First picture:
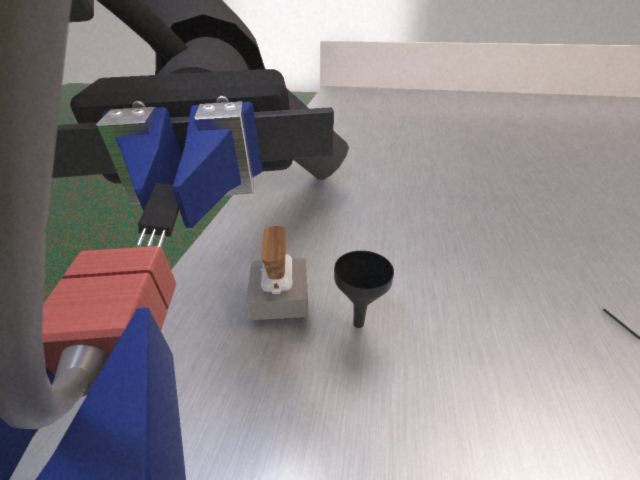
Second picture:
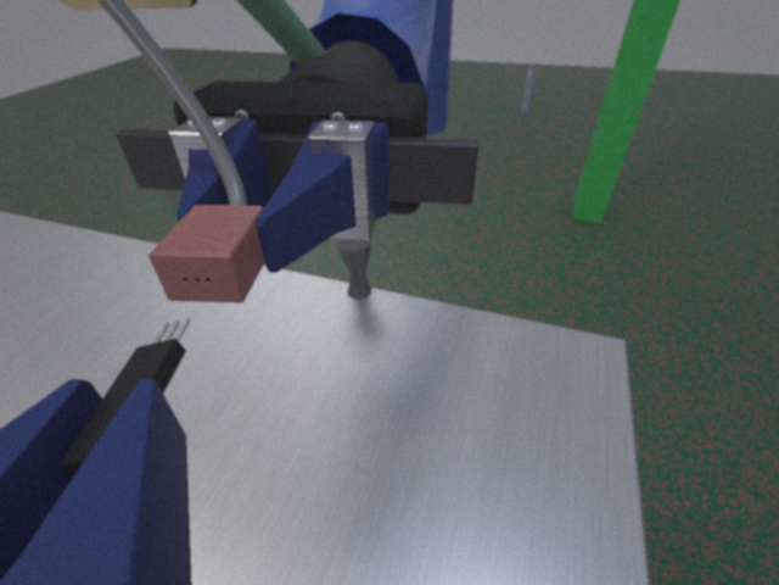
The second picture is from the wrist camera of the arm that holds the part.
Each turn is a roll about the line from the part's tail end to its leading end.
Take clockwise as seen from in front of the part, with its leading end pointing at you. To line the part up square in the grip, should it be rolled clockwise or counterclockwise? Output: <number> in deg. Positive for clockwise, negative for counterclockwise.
-16.1
